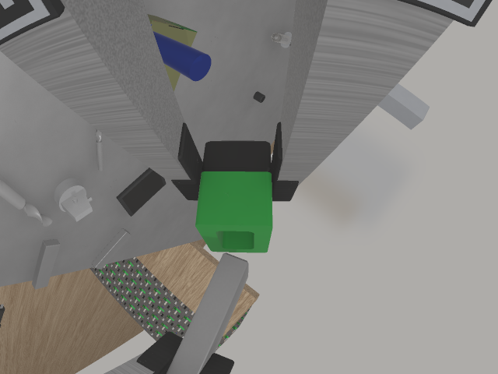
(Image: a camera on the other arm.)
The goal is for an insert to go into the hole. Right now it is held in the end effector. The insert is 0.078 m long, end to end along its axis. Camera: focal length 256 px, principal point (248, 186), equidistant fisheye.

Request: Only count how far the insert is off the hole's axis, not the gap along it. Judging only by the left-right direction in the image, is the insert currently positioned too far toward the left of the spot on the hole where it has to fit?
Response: No
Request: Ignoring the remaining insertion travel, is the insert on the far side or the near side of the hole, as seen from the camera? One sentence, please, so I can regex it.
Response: It is on the far side.
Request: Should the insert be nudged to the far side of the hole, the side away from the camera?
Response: No
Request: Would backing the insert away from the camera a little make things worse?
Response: Yes
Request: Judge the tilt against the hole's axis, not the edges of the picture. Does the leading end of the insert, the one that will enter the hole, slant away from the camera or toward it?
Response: away
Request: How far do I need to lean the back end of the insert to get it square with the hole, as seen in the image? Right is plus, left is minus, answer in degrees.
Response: 21°
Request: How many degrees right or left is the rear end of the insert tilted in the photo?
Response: 21° left.
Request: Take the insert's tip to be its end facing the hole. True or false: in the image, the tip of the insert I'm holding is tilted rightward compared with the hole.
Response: True
